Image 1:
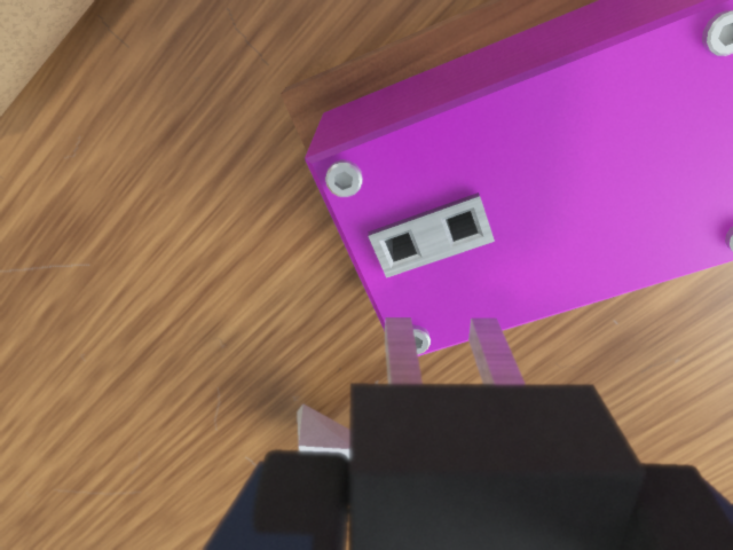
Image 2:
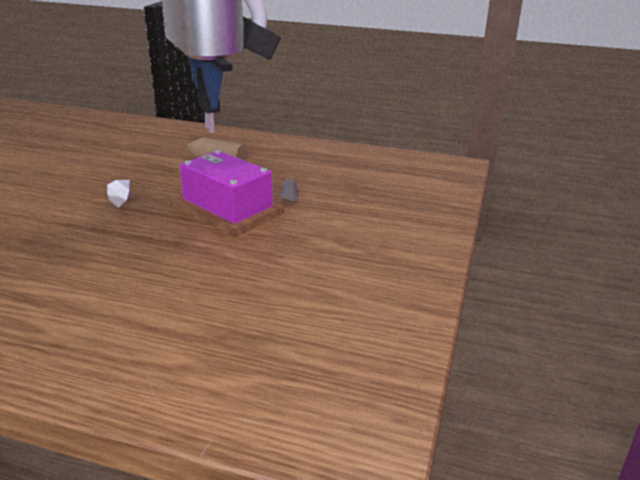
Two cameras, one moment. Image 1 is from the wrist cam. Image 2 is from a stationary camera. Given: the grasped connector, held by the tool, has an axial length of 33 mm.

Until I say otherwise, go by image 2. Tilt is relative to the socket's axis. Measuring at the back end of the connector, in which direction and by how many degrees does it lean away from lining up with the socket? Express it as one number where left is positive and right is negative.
-3°
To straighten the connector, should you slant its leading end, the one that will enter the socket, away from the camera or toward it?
toward
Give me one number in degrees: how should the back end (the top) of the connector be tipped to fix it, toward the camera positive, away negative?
-2°
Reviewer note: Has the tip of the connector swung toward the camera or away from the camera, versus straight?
The tip has swung 2° away from the camera.
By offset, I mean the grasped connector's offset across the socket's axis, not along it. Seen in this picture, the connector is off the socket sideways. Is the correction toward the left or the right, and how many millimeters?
Toward the right, 0.7 mm
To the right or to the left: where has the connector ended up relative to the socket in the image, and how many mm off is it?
To the left, 0.7 mm
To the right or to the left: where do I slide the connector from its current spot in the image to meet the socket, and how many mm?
To the right, 0.7 mm
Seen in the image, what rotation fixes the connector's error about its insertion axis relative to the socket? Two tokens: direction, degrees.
anticlockwise 23
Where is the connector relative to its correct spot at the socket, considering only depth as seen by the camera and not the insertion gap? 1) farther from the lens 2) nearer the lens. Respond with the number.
1
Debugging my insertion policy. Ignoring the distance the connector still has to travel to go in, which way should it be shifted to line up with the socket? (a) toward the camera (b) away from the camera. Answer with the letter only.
a
